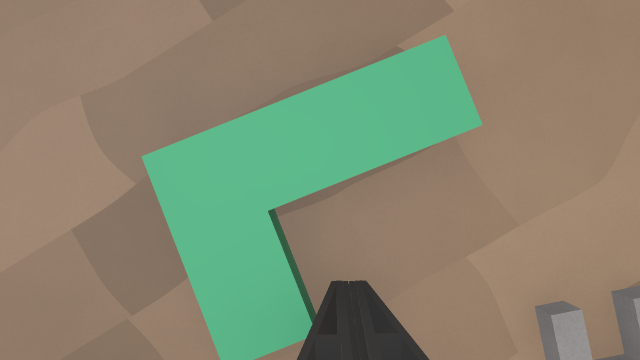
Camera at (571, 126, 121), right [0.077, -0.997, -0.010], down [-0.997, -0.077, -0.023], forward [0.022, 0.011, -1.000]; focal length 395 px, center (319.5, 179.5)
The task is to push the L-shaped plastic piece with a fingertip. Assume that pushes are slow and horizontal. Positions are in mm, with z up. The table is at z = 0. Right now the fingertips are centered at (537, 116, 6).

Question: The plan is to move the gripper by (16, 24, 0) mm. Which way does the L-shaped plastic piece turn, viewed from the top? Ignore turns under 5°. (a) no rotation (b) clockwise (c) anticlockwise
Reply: b

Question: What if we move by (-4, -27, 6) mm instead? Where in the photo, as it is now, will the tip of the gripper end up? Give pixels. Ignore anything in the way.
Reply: (447, 335)

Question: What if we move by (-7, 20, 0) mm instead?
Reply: (278, 325)
